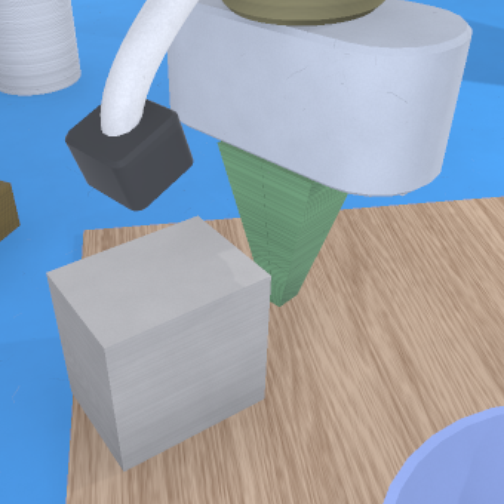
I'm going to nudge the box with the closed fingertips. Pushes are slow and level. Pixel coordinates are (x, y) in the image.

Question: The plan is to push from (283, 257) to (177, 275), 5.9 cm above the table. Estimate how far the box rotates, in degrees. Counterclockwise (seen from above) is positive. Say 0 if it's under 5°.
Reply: 18

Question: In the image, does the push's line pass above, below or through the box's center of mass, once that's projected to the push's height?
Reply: Above it

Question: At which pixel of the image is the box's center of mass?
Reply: (162, 339)

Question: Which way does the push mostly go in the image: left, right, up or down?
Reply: left
